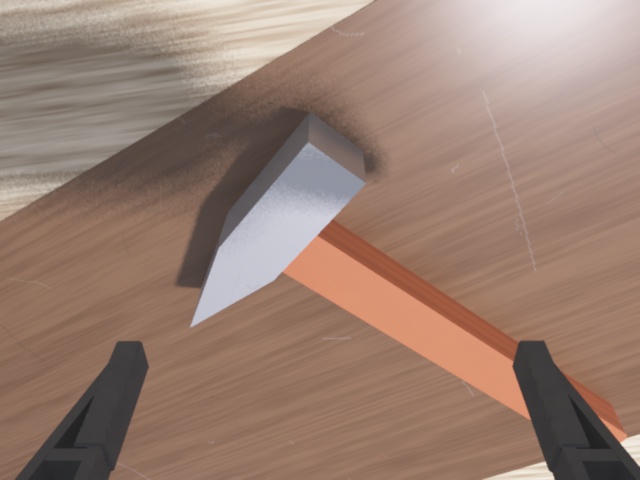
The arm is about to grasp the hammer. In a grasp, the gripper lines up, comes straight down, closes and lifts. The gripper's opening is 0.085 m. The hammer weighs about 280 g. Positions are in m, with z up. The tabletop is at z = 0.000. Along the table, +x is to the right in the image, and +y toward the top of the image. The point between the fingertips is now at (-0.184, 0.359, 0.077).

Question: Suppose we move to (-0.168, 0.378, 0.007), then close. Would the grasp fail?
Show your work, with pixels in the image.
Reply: Open fingertips: (246, 145) and (520, 143)
Their height above the table: 0.007 m
Way in: clear.
The fingers overlap it by 0.014 m from their tips.
They meet a corner or a slope.
That's too steep for friction to hold.
Answer: Yes

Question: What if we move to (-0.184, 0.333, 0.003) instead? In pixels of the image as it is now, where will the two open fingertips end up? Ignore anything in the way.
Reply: (211, 253) and (445, 252)
